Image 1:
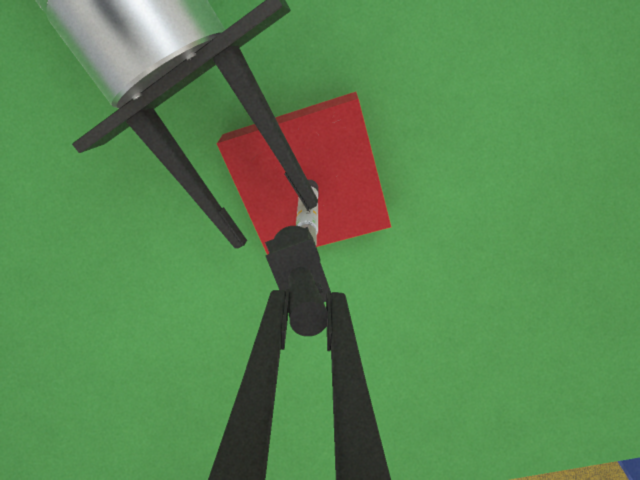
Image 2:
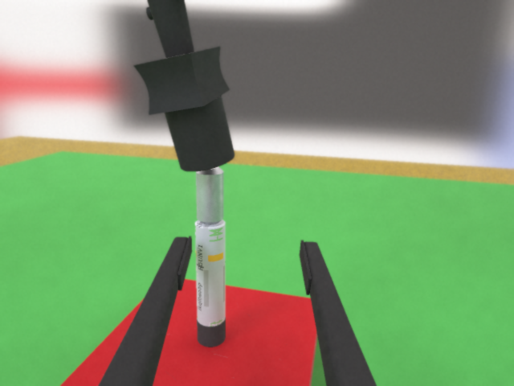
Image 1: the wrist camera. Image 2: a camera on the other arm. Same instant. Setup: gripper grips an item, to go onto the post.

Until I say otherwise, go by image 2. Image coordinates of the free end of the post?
[209, 167]
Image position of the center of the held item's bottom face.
[207, 161]
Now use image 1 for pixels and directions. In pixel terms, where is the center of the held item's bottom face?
[293, 245]
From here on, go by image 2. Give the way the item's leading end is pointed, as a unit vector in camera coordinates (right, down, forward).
[0.19, 0.90, 0.38]
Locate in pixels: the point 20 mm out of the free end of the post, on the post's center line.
[209, 115]
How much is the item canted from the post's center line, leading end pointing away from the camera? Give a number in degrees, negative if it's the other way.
4
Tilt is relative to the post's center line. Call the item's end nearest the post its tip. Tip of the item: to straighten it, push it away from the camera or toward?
Toward
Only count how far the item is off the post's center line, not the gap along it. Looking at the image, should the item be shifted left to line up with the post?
No
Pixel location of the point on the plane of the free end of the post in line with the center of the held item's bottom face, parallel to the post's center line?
[208, 172]
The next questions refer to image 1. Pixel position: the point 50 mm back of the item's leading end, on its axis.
[303, 292]
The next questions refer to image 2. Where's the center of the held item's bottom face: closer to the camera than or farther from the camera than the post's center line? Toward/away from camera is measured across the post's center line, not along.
closer
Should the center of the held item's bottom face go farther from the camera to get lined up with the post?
yes
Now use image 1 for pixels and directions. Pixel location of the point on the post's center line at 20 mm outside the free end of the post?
[303, 278]
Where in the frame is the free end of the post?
[305, 254]
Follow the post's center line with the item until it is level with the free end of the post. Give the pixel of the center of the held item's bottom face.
[293, 240]
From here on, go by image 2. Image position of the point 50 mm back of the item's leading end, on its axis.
[169, 13]
